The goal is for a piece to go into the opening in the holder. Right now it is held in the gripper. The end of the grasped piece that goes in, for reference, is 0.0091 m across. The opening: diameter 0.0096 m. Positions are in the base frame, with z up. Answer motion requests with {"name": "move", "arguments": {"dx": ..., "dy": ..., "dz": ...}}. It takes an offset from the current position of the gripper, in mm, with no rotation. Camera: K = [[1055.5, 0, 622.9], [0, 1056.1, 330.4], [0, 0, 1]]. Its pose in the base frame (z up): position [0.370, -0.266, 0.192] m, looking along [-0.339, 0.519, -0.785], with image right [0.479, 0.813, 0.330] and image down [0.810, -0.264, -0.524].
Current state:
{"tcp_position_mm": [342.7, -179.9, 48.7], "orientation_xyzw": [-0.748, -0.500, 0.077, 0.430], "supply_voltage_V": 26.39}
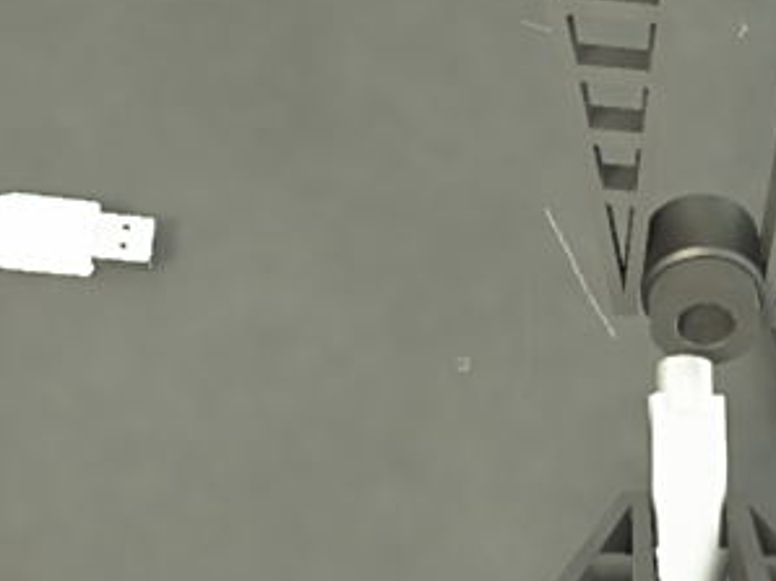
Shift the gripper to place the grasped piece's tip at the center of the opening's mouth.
{"name": "move", "arguments": {"dx": -4.8, "dy": 7.1, "dz": 1.0}}
